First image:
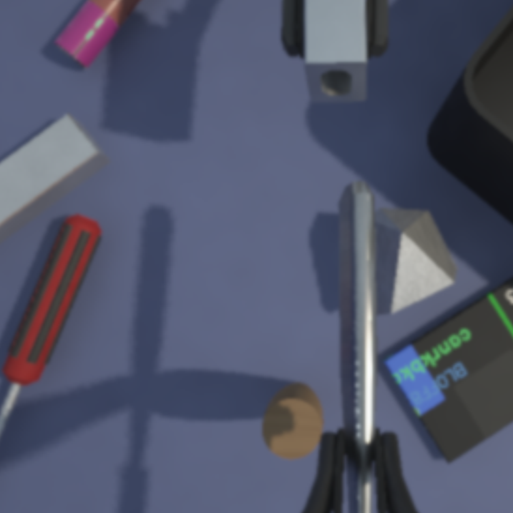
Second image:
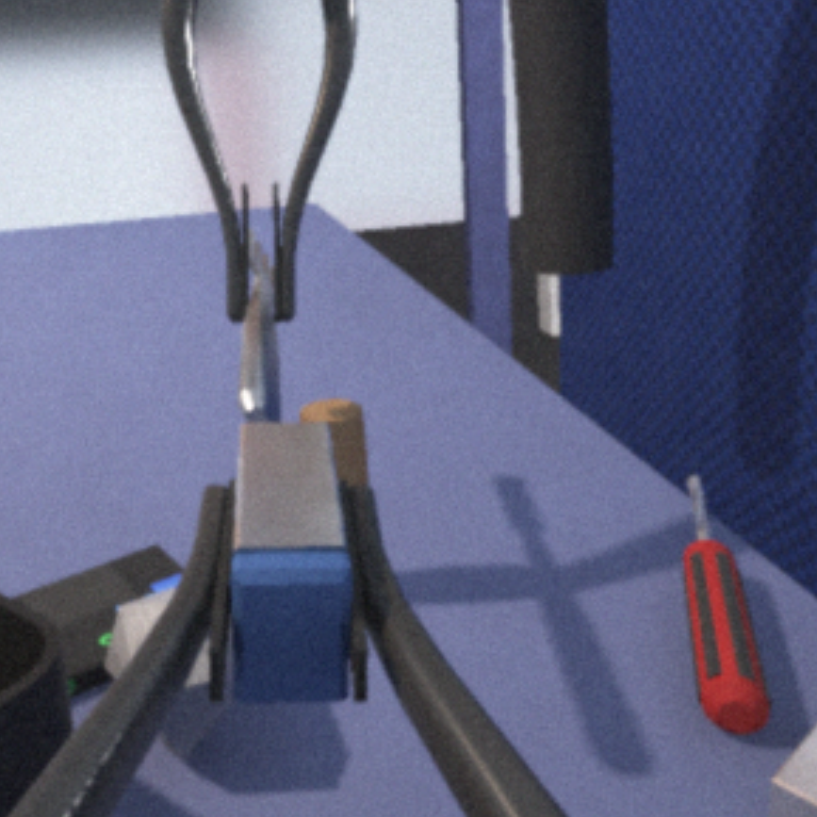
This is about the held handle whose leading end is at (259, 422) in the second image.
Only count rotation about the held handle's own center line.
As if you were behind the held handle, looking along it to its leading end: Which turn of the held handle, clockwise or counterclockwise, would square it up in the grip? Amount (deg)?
counterclockwise, 28 deg

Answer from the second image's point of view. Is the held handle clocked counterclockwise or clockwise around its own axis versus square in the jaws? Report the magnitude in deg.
counterclockwise, 28 deg
